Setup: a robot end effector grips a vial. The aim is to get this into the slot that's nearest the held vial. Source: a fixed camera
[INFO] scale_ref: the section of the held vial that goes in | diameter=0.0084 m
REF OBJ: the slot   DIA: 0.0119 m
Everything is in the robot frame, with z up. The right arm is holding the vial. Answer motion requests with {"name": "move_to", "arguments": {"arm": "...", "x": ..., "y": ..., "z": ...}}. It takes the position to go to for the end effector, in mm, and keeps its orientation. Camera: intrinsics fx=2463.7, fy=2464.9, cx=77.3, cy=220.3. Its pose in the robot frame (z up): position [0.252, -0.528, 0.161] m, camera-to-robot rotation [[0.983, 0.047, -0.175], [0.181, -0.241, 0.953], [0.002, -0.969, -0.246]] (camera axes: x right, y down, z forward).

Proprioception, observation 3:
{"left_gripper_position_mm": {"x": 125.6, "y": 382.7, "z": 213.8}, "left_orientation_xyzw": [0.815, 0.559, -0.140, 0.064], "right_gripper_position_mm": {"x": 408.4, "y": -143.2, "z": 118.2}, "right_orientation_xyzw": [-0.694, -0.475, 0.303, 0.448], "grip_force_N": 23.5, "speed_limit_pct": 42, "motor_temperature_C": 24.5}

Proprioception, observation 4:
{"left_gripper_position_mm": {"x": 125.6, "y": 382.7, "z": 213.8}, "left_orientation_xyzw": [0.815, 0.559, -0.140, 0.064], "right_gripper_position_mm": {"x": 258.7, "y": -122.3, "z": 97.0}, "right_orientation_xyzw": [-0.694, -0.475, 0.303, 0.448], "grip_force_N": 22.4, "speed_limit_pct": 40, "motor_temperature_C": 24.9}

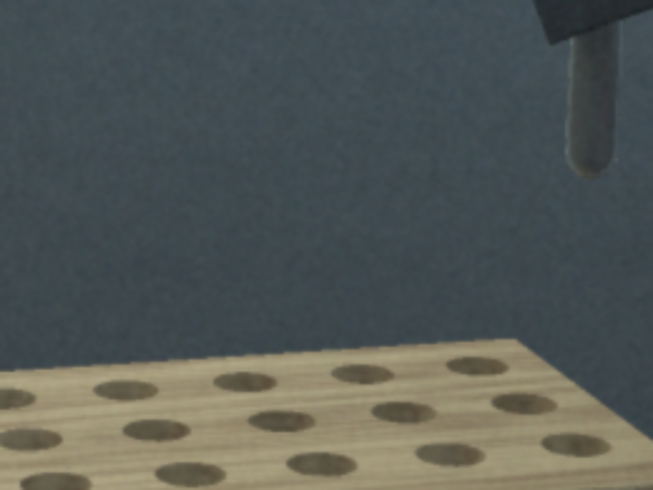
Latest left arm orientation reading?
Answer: [0.815, 0.559, -0.140, 0.064]

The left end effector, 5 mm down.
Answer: {"name": "move_to", "arguments": {"arm": "left", "x": 125.6, "y": 382.7, "z": 208.8}}

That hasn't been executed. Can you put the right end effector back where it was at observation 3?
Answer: {"name": "move_to", "arguments": {"arm": "right", "x": 408.4, "y": -143.2, "z": 118.2}}
